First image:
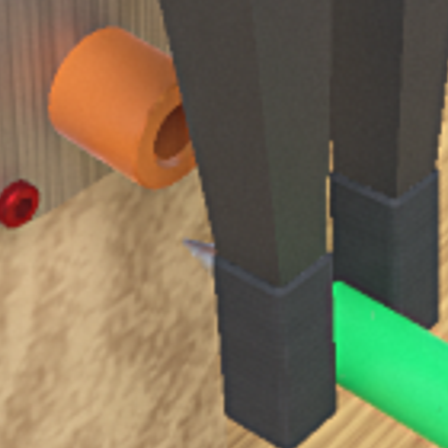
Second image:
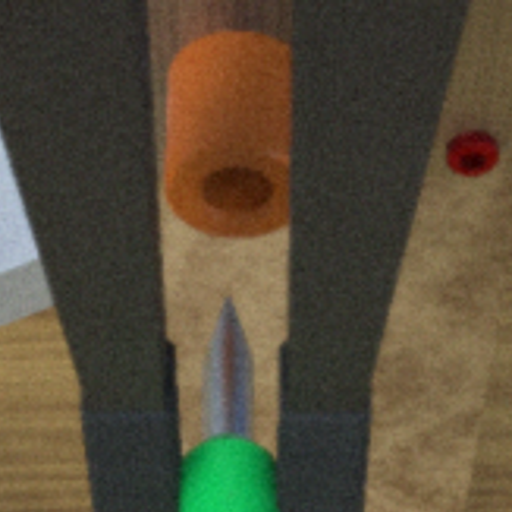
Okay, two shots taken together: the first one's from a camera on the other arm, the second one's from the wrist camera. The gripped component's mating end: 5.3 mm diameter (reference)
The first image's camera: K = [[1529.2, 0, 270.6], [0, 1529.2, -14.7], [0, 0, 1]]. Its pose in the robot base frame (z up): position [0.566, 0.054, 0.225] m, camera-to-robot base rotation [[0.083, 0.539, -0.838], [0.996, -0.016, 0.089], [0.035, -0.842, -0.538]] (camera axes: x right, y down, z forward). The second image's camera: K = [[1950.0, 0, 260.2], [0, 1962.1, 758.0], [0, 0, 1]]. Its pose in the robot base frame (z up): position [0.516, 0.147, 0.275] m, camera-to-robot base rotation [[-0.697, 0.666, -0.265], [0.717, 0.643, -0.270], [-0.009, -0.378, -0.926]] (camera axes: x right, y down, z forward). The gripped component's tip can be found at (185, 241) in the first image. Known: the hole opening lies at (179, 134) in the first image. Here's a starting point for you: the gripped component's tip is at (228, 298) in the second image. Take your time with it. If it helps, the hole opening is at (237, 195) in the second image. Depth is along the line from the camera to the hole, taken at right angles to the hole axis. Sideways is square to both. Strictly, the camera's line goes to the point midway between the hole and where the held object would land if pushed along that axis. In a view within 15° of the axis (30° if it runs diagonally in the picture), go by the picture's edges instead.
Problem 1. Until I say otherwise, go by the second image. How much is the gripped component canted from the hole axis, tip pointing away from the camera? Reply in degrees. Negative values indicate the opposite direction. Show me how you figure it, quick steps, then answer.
Tip at (228, 298)
20 mm back along its center line: (228, 463)
If it were straight, that would be at (225, 467)
The difference has a component of 3.9 px nearer to the camera
At about 5.2 px/mm, that's 3.9 / 5.2 = 0.8 mm
Its rear end leans asin(0.8 / 20) = 2° that way, so its tip points further from the camera
=> 2

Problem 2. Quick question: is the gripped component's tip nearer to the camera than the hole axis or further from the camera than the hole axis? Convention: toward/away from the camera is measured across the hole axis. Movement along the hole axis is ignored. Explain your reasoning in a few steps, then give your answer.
The second image: tip at (228, 298), hole at (237, 195)
The first image: tip at (185, 241), hole at (179, 134)
Let g be the gap along the axis, d the offset away from the second image's camera, and s the offset to the right in the second image
s ≈ -0.7 mm
In the second image it looks 10.3 mm out along the axis: 0.79 g + 0.62 d = 10.3
In the first image it looks 10.3 mm across the axis (down is positive): 0.7 d - 0.72 s = 10.3
Solving: g = 2.1 mm, d = 14.0 mm
=> Further

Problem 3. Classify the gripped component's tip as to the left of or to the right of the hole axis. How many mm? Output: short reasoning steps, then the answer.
Tip at (228, 298), hole at (237, 195)
Gap along the axis ≈ 2.1 mm
Pushed straight in, it lands at (228, 282)
Its miss has a component of 7.3 px to the left
Scale that way ≈ 9.89 px/mm
Offset = 7.3 / 9.89 = 0.7 mm
=> 0.7 mm left

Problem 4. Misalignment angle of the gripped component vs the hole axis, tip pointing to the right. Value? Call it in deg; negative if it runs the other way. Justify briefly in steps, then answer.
Tip at (228, 298)
20 mm back along its center line: (228, 463)
If it were straight, that would be at (225, 467)
The difference has a component of 3.1 px to the right
At about 10.01 px/mm, that's 3.1 / 10.01 = 0.3 mm
Its rear end leans asin(0.3 / 20) = 1° that way, so its tip points to the left
=> -1
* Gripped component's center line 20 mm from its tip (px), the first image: (319, 321)
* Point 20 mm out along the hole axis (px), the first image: (316, 216)
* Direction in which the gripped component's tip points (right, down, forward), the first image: [-0.76, -0.34, 0.55]
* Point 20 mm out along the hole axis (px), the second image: (234, 370)
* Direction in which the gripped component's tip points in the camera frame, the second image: [-0.01, -0.91, 0.41]
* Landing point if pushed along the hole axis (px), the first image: (172, 233)

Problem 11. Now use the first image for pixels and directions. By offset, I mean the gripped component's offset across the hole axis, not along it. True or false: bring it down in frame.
False

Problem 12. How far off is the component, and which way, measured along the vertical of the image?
9.9 mm toward the bottom
